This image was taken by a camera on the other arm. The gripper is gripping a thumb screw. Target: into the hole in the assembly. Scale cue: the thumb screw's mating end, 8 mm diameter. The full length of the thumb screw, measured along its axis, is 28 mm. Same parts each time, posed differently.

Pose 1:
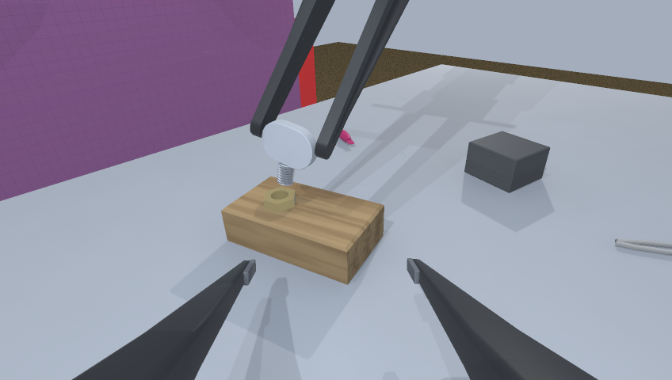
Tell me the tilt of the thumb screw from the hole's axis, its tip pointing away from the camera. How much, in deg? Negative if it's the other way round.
5
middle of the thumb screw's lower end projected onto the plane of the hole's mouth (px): x=287, y=203

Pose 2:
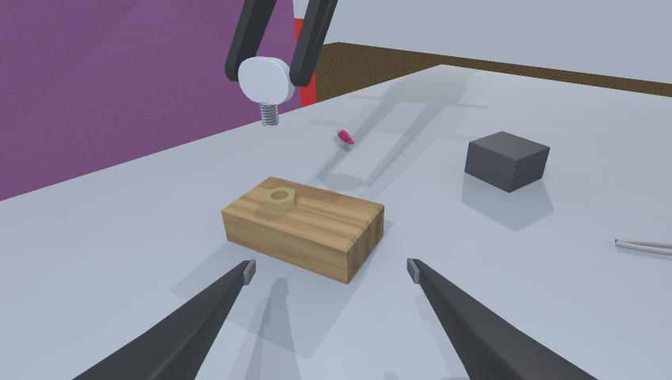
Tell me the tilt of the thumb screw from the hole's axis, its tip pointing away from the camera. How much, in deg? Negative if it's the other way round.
0
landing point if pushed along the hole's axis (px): x=279, y=194

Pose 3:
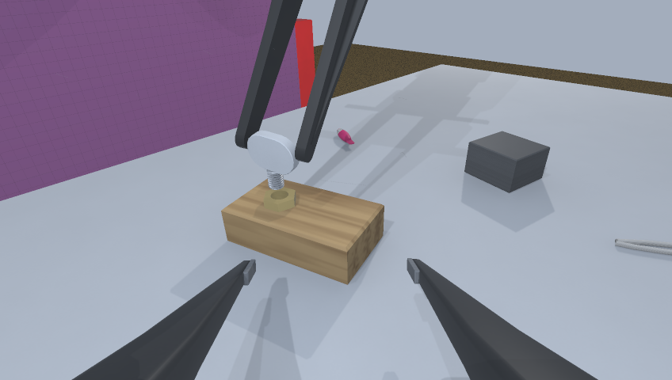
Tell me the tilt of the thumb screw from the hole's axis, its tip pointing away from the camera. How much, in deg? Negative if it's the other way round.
8
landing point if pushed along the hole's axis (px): x=277, y=192

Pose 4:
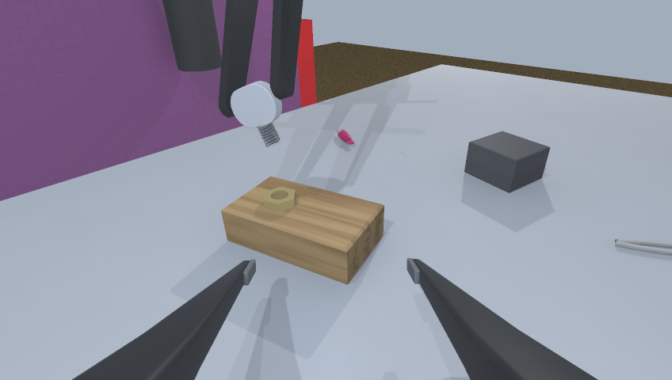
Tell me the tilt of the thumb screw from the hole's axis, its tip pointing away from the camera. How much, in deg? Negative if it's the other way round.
-11
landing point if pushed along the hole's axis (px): x=279, y=192

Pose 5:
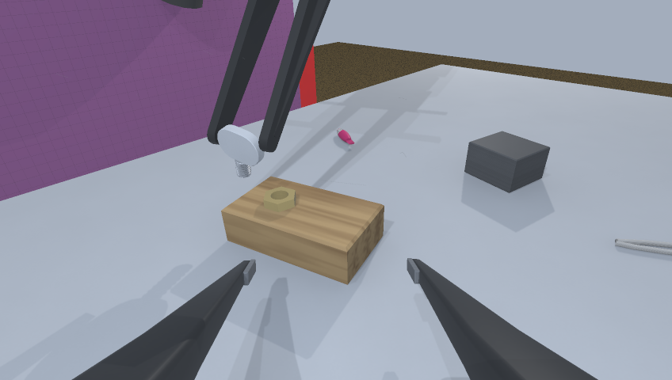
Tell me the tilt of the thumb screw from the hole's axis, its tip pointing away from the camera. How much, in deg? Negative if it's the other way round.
15
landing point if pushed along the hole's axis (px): x=244, y=175

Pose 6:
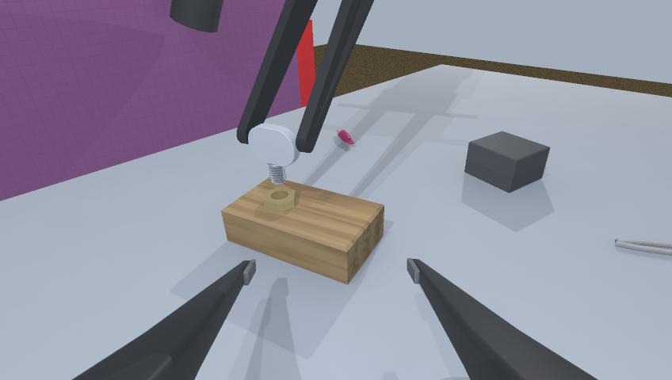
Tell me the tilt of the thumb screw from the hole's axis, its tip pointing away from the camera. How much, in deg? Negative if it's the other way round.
1
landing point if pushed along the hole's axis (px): x=280, y=193

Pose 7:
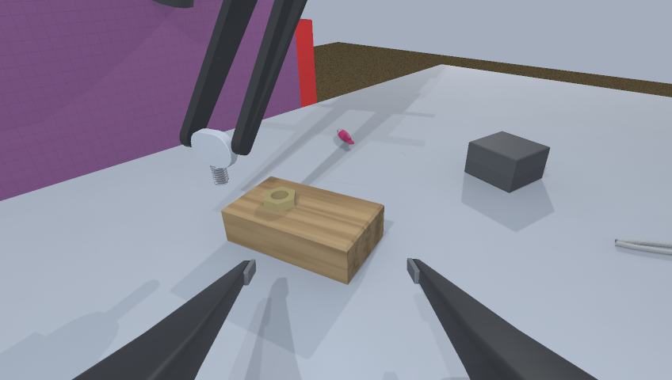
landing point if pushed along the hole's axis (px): x=222, y=184

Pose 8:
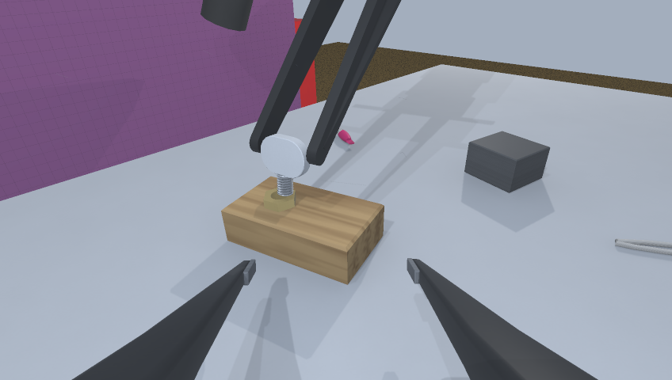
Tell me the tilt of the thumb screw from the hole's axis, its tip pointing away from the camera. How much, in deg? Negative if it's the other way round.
-5
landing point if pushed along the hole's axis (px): x=285, y=197
